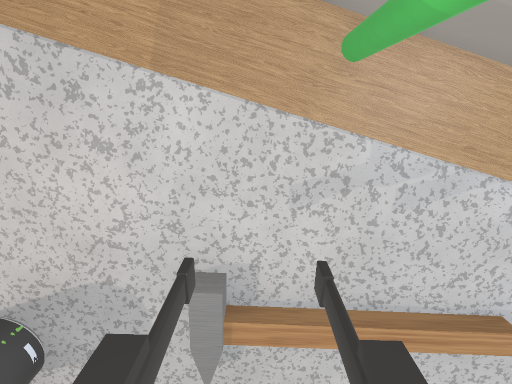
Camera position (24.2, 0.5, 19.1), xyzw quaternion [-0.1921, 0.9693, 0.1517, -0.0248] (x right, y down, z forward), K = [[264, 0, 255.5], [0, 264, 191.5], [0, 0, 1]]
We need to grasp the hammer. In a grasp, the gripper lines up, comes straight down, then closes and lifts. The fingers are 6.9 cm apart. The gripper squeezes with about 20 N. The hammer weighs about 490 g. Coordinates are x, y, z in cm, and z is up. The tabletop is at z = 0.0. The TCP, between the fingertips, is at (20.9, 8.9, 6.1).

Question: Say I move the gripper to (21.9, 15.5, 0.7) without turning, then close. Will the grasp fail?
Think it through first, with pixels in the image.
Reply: Open fingertips: (173, 291) and (256, 293)
Their height above the table: 0.7 cm
Way in: clear.
The fingers overlap it by 1.9 cm from their tips.
Width at the pads: 2.6 cm
Once gripped, the pads press on it head-on.
Weight: about 490 g
Center of mass: (231, 324), 3.2 cm horizontally from the middle of where it's gripped
The pads can hold that.
Answer: No

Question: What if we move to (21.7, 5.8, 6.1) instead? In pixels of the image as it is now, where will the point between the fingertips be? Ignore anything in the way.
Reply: (262, 222)
